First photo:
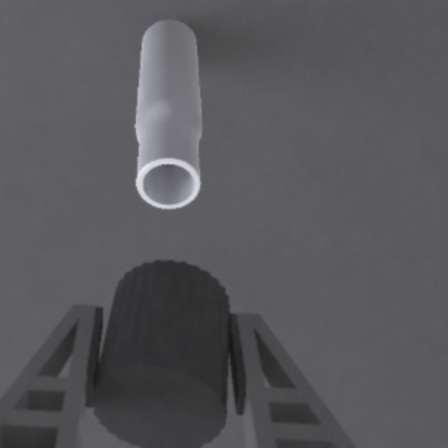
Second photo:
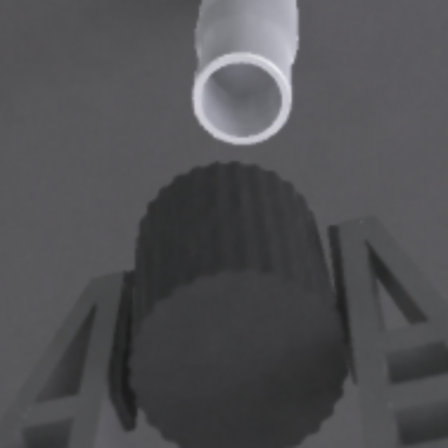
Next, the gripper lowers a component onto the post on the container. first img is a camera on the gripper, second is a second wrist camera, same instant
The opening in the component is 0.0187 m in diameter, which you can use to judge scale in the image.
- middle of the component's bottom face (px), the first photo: (172,302)
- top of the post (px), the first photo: (168,184)
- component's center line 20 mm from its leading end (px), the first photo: (161,386)
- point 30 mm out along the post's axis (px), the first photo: (168,269)
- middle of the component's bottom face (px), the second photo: (227,244)
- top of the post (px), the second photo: (241,100)
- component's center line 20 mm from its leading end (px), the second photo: (236,340)
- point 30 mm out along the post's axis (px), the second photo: (233,191)
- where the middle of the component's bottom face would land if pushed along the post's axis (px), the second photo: (239,109)
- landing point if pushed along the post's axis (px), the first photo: (171,180)

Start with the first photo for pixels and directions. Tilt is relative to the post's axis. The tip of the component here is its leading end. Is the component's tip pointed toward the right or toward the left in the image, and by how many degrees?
Toward the right, 5.8°

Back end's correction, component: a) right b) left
a

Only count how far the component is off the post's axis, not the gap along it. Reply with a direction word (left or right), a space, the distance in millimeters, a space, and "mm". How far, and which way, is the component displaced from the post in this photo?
right 1 mm

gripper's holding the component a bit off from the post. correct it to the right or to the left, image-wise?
to the left
